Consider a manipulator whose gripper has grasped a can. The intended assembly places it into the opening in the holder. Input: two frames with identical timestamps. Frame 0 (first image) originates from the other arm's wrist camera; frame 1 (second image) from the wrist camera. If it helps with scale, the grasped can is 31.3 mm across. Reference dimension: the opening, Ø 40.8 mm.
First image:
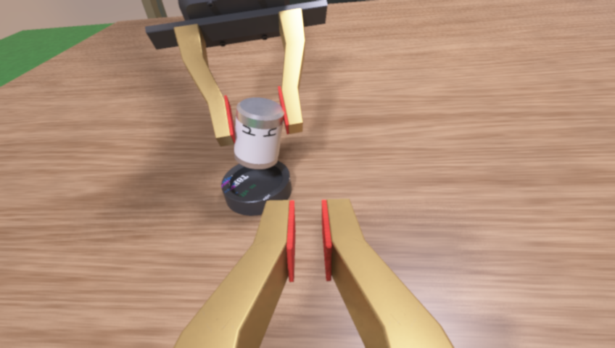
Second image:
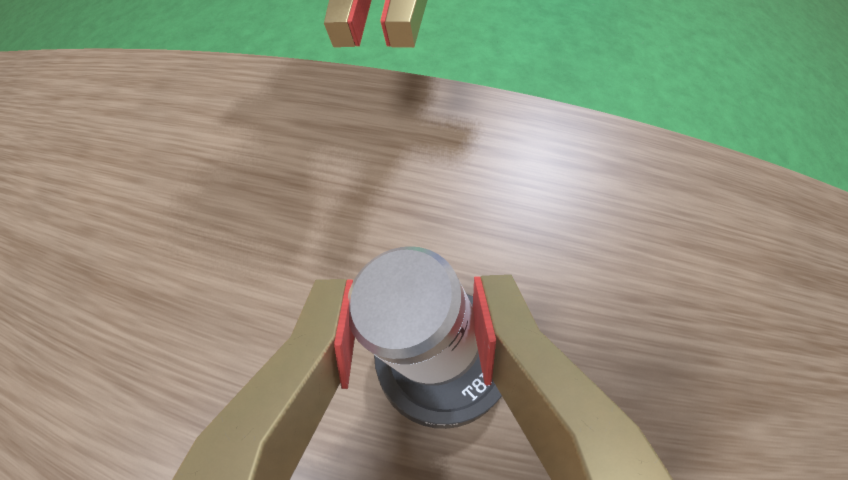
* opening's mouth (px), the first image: [255, 178]
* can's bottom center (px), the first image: [256, 158]
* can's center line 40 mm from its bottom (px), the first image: [260, 108]
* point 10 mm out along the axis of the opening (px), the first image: [252, 167]
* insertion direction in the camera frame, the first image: [0.09, 0.78, 0.63]
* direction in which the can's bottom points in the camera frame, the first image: [-0.17, 0.80, 0.57]
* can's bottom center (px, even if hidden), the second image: [436, 340]
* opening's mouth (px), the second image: [444, 354]
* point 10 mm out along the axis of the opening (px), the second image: [446, 346]
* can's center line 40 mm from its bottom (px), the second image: [400, 299]
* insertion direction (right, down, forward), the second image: [0.01, 0.48, 0.88]
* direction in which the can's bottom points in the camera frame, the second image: [0.27, 0.45, 0.85]
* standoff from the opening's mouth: 18 mm
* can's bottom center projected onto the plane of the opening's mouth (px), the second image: [434, 354]
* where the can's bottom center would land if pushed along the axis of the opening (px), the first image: [260, 177]
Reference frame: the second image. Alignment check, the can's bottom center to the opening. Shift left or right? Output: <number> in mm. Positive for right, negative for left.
4
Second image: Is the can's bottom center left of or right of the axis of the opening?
left
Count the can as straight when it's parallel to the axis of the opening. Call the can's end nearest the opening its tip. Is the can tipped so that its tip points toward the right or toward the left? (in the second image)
Its tip points toward the right.
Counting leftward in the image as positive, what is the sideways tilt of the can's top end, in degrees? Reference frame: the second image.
15°
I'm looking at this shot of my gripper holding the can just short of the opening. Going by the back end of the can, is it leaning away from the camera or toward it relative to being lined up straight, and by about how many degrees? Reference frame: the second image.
Toward the camera, 3°
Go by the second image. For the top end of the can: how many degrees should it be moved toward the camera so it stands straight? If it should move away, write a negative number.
-3°
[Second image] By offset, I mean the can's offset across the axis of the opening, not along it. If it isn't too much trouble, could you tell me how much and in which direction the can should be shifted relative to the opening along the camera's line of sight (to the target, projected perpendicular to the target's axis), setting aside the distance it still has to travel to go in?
1 mm away from the camera
